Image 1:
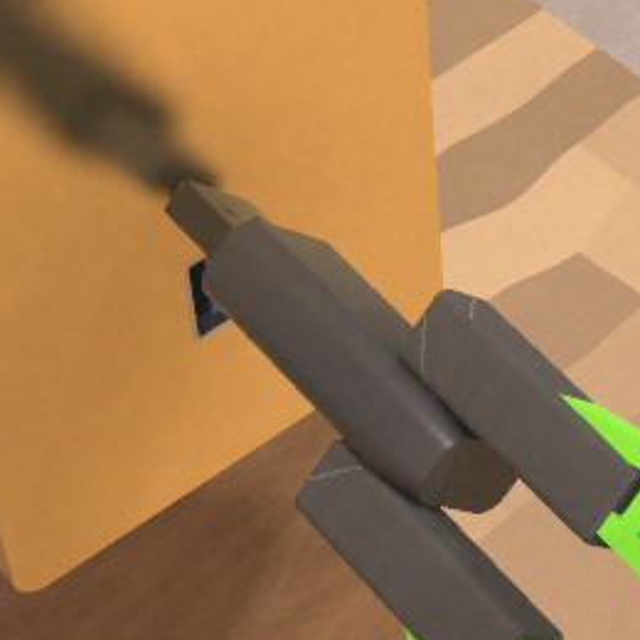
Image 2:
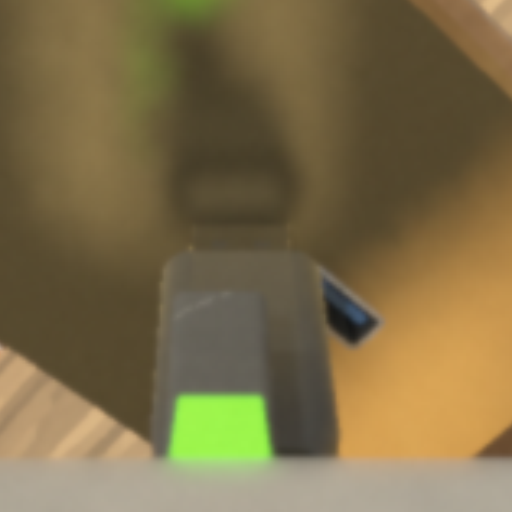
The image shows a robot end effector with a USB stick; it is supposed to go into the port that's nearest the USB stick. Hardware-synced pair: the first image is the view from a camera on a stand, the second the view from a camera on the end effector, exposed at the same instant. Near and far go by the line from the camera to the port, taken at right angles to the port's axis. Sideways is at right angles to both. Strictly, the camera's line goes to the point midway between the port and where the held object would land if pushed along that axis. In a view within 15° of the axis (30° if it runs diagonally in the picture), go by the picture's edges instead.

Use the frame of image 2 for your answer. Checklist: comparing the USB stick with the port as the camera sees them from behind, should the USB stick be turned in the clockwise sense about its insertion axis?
Yes
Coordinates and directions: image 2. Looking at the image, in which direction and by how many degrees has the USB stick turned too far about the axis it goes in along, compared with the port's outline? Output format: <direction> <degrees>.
counterclockwise 42
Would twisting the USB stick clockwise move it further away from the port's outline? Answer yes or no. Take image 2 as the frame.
No
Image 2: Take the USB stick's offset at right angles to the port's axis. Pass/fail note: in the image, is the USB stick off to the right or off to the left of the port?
Off to the left
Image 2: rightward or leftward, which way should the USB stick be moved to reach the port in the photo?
rightward
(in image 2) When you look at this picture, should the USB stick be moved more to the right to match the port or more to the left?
right
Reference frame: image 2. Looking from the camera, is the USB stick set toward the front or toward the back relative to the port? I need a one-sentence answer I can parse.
It is set toward the front.
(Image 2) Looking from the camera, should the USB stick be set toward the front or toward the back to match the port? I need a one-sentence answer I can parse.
It should be set toward the back.
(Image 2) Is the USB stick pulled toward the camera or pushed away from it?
pulled
